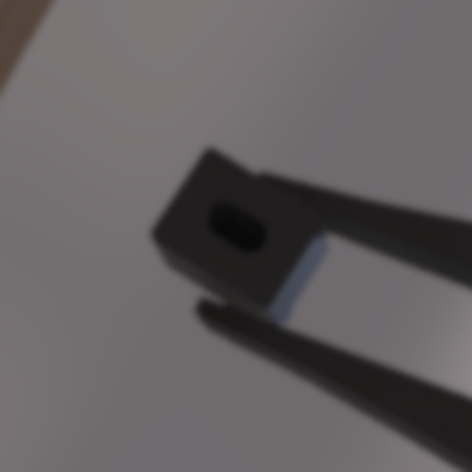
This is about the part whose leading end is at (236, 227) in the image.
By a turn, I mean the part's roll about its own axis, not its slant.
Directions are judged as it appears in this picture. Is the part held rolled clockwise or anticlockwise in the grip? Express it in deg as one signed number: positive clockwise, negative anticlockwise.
+10
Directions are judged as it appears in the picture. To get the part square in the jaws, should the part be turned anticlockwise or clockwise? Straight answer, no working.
Anticlockwise
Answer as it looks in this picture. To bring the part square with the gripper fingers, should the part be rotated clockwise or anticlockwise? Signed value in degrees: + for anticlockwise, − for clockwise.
+10
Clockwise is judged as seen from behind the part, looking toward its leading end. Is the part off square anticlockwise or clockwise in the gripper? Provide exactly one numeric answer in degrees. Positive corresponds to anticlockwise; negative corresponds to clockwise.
+10
